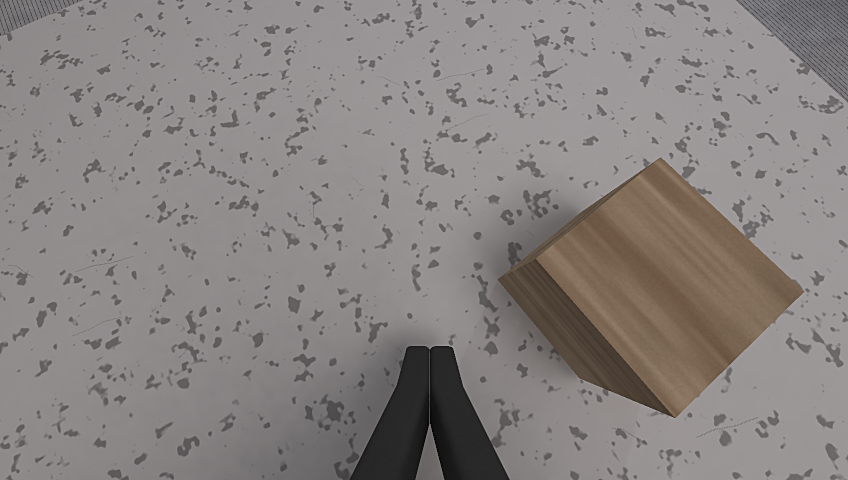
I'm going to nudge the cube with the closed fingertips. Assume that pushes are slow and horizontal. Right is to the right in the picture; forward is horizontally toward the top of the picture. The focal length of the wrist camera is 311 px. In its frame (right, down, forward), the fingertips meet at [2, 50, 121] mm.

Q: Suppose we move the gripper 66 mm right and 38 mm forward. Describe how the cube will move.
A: It slides, and turns clockwise by about 15° (seen from above).
